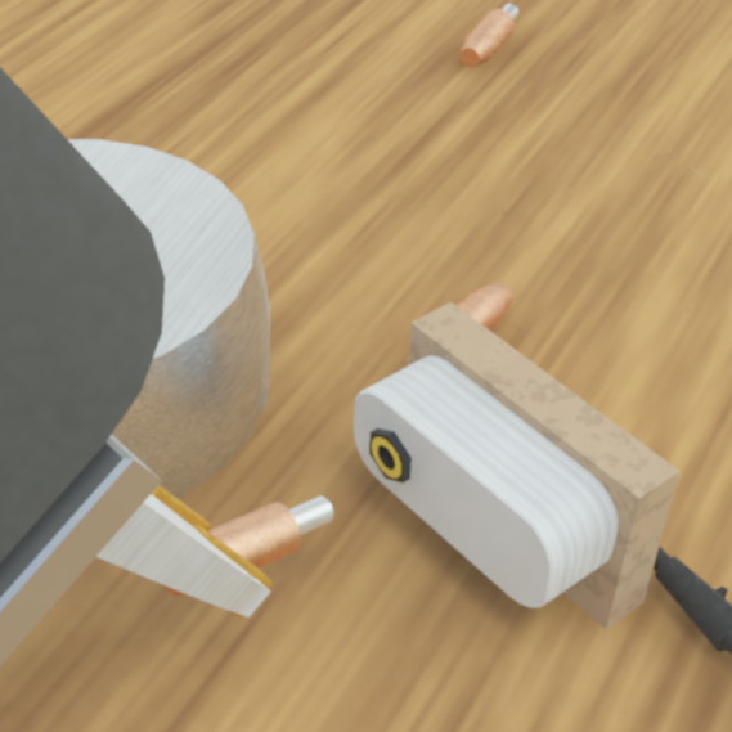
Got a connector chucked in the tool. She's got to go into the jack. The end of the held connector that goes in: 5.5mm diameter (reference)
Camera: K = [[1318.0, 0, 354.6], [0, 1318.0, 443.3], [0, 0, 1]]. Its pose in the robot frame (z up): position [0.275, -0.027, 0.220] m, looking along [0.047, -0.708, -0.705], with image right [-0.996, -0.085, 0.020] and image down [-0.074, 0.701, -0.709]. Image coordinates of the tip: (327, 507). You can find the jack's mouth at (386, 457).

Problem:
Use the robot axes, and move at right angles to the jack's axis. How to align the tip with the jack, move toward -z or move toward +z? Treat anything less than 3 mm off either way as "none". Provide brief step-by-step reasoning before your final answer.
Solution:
Move toward the bottom of the picture ≈ -2.8 mm, along [-0.56, 0.58, -0.59]
Move away from the viewer ≈ 4.7 mm, along [0.41, -0.42, -0.81]
z: -2.8 × -0.59 + 4.7 × -0.81 = -2.2 mm
Answer: none
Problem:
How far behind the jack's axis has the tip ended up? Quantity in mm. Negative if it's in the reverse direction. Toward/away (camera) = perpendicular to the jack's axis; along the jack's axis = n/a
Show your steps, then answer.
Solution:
Tip at (327, 507), jack at (386, 457)
Gap along the axis ≈ 19.6 mm
Pushed straight in, it lands at (402, 463)
Its miss has a component of 10.9 px toward the viewer
Scale that way ≈ 2.31 px/mm
Offset = 10.9 / 2.31 = 4.7 mm
Answer: -4.7
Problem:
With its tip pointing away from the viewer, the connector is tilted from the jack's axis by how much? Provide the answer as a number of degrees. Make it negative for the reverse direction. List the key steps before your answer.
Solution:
If it were straight, the connector would be seen about 65° from end-on
It's seen about 57° from end-on
Its back end leans 65 - 57 = 8° toward the viewer, so its tip points away from the viewer
Answer: 8
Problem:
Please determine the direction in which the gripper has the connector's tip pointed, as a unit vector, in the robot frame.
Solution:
[-0.70, -0.69, -0.16]
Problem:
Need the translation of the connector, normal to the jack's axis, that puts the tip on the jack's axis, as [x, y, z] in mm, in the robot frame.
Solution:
[3.5, -3.6, -2.2]
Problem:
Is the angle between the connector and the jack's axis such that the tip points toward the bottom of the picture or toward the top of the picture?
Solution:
Down
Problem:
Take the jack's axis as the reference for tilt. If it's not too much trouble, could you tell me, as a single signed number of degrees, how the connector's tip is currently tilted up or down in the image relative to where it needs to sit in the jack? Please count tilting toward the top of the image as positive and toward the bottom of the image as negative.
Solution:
-5°
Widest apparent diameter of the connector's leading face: 19 px
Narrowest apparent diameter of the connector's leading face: 10 px
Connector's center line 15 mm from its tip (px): (267, 534)
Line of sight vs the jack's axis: 62°
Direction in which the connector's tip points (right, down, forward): [0.76, -0.32, 0.57]
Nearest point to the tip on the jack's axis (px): (311, 500)
